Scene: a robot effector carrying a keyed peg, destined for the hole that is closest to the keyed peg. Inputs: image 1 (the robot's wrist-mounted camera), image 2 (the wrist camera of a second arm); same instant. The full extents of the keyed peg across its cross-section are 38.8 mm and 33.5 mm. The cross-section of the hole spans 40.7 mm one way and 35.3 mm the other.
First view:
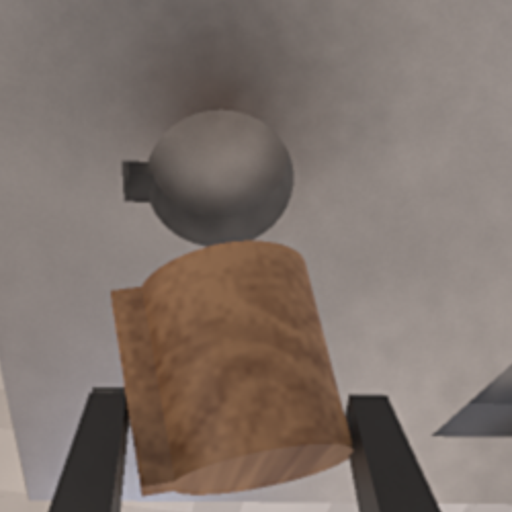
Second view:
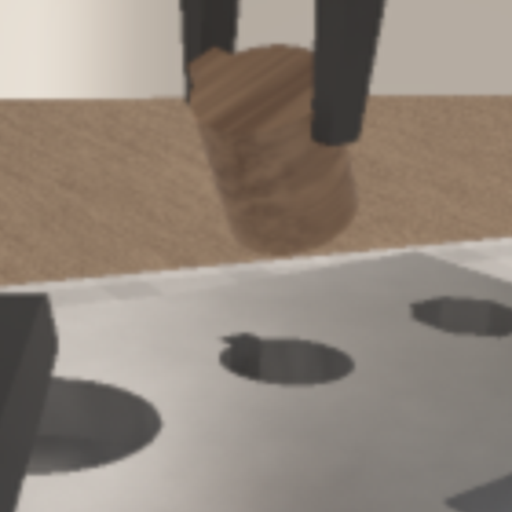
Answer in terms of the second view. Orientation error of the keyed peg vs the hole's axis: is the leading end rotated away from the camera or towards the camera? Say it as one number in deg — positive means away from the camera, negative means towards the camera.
29

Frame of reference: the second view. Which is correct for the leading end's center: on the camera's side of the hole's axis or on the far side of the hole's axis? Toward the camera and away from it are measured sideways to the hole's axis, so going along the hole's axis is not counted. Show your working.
The second view: leading end at [293, 208], hole at [287, 360]
The first view: leading end at [222, 285], hole at [219, 183]
Let g be the gap along the axis, d the offset away from the second view's camera, and s the offset to the right in the second view
s ≈ -1.2 mm
In the second view it looks 37.9 mm out along the axis: 0.94 g + 0.35 d = 37.9
In the first view it looks 19.5 mm out along the axis: 0.44 g - 0.64 d - 0.63 s = 19.5
Solving: g = 40.8 mm, d = -1.2 mm
So: Camera's side

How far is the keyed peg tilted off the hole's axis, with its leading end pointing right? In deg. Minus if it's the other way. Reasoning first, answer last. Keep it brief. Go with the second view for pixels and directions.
Leading end at [293, 208]
30 mm back along its center line: [268, 114]
If it were straight, that would be at [301, 89]
The difference has a component of 30.3 px left
At about 4.2 px/mm, that's 30.3 / 4.2 = 7.2 mm
Its back end leans asin(7.2 / 30) = 14° that way, so its leading end points right
So: 14
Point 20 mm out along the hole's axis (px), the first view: [221, 225]
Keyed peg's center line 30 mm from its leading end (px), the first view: [253, 430]
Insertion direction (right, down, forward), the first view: [0.00, -0.65, 0.76]
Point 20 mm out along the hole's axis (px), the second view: [292, 287]
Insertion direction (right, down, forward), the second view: [-0.09, 0.96, 0.26]
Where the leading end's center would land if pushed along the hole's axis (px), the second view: [282, 361]
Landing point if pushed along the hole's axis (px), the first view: [219, 189]

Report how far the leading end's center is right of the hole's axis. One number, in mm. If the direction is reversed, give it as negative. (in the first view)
-0.1

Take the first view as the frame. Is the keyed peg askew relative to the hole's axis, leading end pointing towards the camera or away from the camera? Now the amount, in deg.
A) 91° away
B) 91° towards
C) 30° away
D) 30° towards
D
